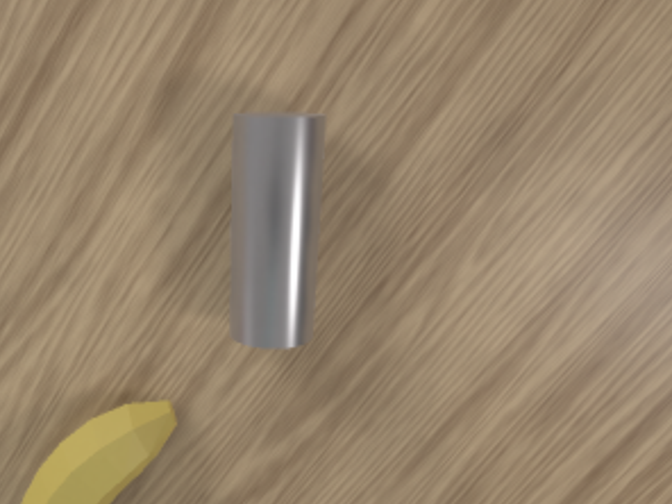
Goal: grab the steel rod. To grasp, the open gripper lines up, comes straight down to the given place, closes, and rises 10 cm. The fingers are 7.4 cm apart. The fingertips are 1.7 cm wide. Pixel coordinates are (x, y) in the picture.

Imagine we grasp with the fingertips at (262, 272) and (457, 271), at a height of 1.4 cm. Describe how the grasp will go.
A finger hits the steel rod on the way in.
